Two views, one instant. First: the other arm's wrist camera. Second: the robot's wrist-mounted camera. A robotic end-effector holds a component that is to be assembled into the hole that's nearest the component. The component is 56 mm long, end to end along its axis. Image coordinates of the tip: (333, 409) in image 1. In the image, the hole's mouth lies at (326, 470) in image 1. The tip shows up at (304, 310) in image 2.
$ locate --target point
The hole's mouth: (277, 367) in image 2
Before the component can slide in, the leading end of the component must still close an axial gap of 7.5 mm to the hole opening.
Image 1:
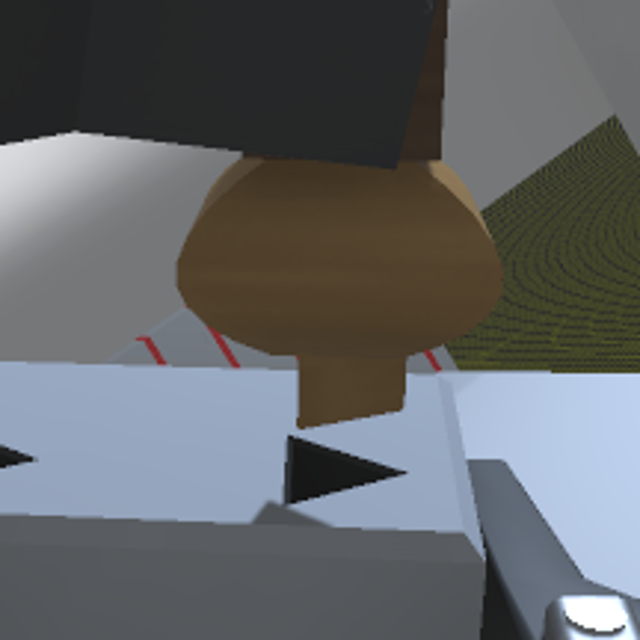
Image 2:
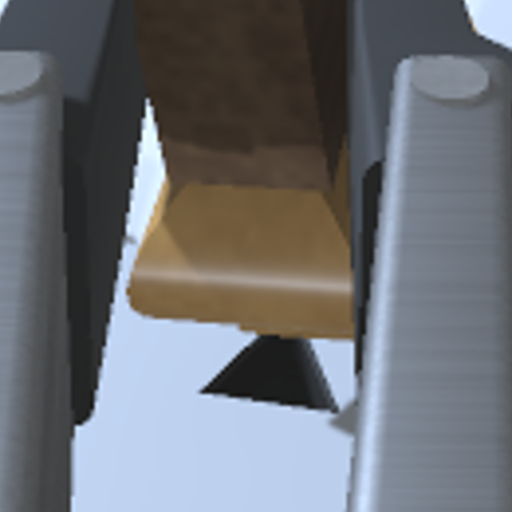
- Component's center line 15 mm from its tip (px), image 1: (338, 238)
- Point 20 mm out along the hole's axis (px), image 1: (332, 261)
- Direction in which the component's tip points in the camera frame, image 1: [0.00, 0.96, 0.29]
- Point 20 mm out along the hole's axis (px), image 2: (269, 209)
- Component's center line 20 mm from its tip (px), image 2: (273, 142)
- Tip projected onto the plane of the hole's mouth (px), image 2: (306, 367)
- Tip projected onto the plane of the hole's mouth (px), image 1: (331, 485)
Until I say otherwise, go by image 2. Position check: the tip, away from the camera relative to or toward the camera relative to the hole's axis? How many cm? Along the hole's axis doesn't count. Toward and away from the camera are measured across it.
0.0 cm
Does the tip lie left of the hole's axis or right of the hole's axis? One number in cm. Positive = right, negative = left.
0.3
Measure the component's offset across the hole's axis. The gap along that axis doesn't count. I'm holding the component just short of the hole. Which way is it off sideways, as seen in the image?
Right.
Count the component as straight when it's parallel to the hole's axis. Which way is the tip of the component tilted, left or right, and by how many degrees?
Right, 5.8 degrees
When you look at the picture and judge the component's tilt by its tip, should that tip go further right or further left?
The tip should go further left.
